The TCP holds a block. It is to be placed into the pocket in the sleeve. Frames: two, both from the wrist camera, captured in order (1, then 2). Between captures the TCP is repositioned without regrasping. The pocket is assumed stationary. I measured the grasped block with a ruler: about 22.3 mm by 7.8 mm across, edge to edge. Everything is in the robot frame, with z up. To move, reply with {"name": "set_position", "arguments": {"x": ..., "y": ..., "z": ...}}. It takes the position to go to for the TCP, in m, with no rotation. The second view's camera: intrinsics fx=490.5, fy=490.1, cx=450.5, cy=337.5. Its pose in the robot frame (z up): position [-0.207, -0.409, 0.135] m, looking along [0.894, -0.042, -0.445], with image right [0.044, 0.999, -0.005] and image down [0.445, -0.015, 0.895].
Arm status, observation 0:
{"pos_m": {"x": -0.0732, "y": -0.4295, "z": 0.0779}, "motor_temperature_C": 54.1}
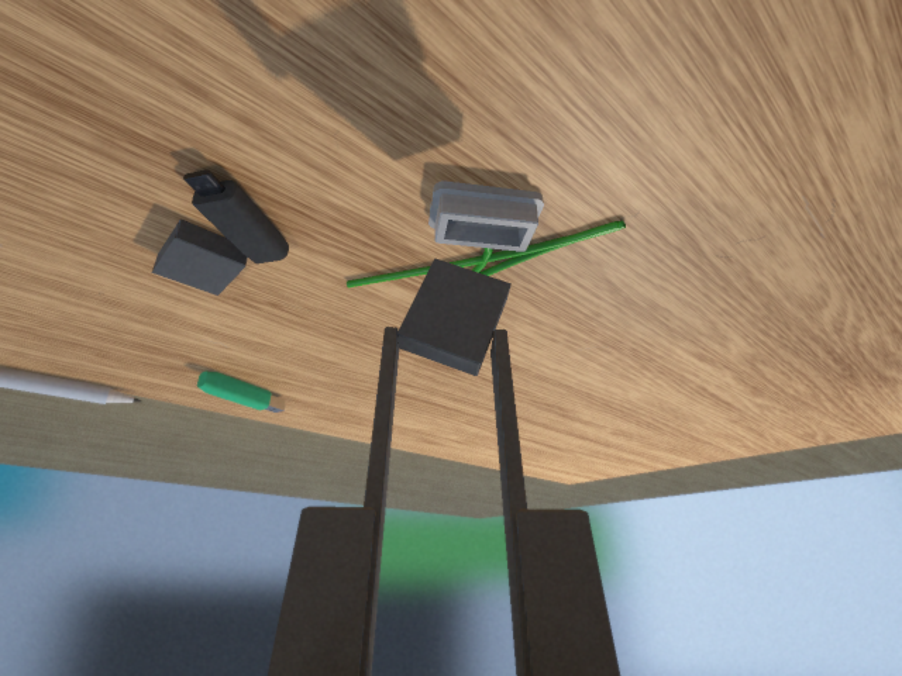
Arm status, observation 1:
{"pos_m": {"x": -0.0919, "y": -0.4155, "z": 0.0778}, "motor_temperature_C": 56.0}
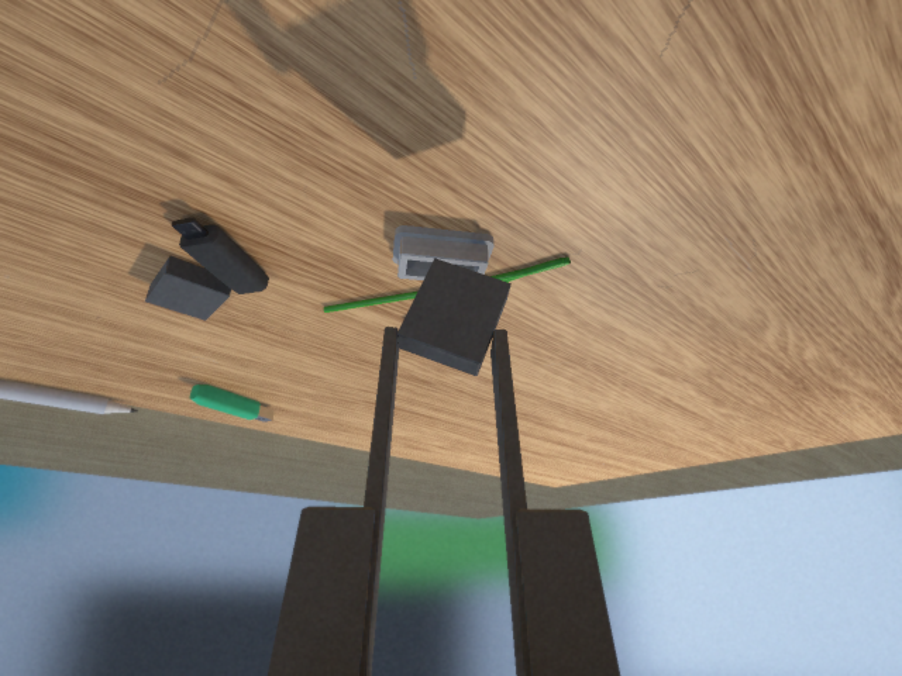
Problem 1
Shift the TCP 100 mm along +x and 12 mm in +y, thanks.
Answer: {"name": "set_position", "arguments": {"x": 0.0081, "y": -0.4035, "z": 0.0778}}
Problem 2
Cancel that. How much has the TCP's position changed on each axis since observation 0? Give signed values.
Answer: {"x": -0.0187, "y": 0.0140, "z": -0.0001}
